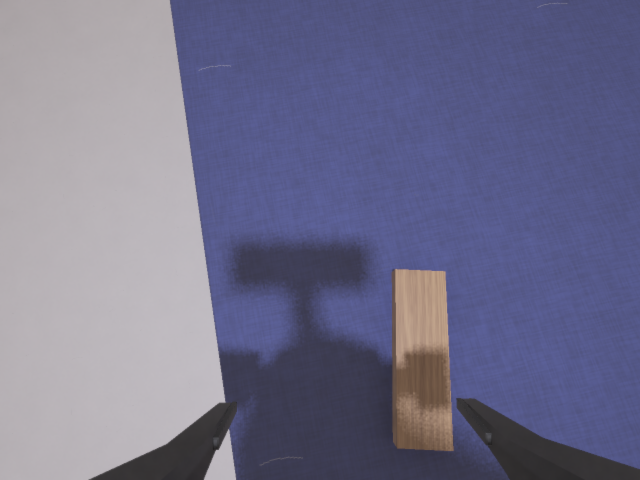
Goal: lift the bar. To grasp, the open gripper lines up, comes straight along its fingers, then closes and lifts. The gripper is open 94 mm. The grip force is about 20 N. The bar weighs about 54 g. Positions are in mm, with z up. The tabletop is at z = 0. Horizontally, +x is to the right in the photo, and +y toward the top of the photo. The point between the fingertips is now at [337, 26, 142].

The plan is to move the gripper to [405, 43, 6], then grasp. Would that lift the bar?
Yes

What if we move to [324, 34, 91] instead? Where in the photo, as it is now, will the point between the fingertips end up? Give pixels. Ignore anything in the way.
[318, 369]

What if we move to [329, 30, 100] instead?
[327, 378]

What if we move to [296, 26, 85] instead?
[271, 383]

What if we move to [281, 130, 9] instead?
[270, 242]
